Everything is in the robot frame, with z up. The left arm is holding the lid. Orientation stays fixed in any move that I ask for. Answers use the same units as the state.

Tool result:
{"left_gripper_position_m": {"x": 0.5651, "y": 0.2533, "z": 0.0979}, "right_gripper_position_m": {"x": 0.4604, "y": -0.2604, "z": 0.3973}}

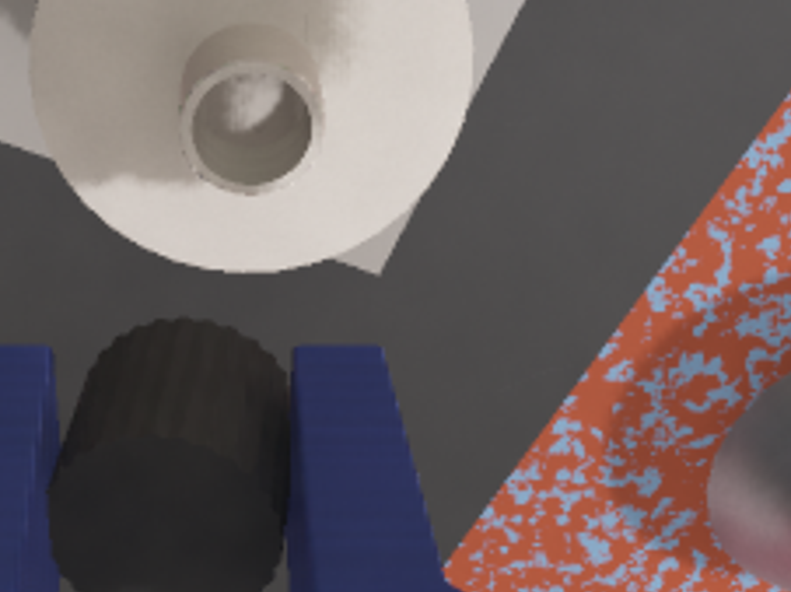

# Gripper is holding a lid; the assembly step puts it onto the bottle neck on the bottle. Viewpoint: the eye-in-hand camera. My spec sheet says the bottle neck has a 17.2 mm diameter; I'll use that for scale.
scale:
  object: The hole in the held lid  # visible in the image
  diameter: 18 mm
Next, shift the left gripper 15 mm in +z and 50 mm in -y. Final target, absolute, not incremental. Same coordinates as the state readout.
{"x": 0.5651, "y": 0.2033, "z": 0.1129}
